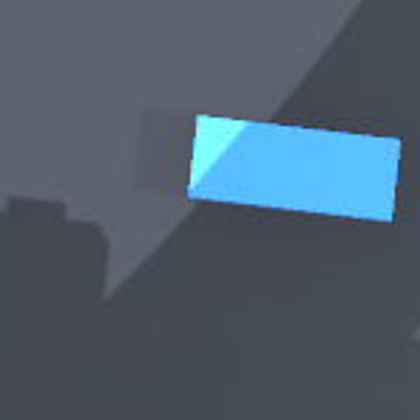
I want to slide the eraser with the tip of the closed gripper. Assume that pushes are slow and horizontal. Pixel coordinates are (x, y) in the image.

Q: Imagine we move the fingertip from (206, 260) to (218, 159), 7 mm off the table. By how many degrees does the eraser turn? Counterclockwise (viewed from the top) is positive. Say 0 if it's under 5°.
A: -24
